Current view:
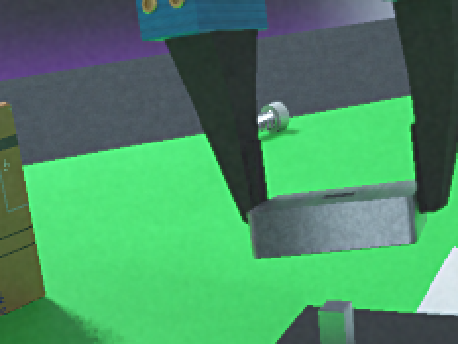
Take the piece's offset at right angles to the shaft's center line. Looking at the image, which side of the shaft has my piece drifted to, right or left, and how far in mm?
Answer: Right, 3.2 mm
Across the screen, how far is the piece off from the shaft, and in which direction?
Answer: 3.2 mm to the right
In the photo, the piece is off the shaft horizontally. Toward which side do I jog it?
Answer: The left side
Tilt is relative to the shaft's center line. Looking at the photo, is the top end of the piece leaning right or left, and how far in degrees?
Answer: Left, 3°
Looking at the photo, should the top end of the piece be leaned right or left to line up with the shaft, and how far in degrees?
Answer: Right, 3°
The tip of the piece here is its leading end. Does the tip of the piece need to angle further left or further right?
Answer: Further left
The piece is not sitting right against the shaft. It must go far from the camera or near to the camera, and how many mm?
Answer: Near to the camera, by 4.6 mm.
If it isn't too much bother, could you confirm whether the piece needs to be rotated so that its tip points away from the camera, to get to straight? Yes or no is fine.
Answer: Yes
